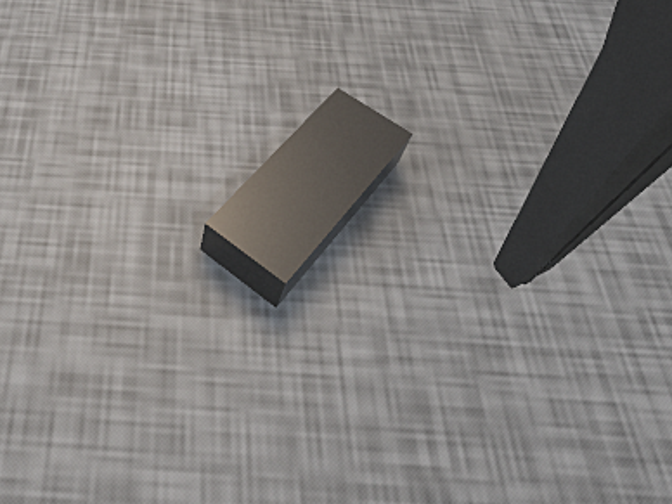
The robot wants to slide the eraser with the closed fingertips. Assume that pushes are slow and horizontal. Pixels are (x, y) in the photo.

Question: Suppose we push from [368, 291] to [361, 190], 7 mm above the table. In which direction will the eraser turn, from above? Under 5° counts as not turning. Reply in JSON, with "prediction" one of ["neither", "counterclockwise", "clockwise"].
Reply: {"prediction": "counterclockwise"}
